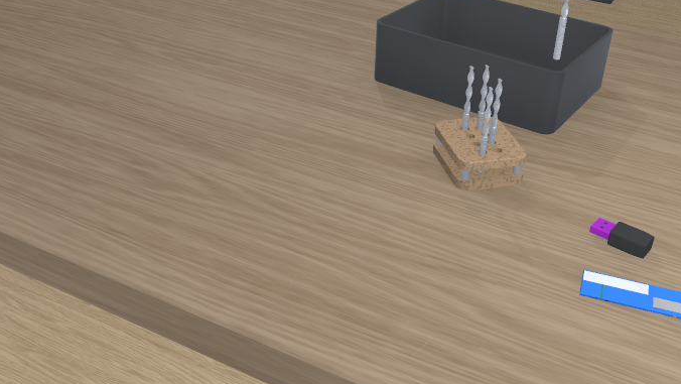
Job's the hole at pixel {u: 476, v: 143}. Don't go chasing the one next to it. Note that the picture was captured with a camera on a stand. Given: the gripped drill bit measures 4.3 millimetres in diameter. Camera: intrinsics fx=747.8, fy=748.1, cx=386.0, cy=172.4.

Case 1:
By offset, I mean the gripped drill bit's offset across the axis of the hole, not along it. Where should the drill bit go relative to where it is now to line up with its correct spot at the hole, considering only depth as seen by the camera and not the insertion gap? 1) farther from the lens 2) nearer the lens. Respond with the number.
2
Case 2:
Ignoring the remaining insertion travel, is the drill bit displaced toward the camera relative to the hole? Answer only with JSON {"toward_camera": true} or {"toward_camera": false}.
{"toward_camera": false}
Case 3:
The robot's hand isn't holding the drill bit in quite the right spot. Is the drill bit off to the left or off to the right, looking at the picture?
It's off to the right.
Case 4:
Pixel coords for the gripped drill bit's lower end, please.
(556, 58)
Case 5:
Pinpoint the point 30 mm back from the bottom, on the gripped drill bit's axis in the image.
(564, 11)
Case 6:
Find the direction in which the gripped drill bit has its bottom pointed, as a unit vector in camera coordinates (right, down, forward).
[-0.05, 0.87, 0.49]
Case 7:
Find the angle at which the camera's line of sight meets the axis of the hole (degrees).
61°
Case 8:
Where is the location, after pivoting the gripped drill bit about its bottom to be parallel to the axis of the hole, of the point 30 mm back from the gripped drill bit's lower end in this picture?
(564, 12)
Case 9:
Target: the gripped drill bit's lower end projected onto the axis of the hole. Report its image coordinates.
(486, 60)
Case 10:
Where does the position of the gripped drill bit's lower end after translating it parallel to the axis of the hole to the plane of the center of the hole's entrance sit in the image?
(541, 140)
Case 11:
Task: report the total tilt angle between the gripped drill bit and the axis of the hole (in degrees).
2°
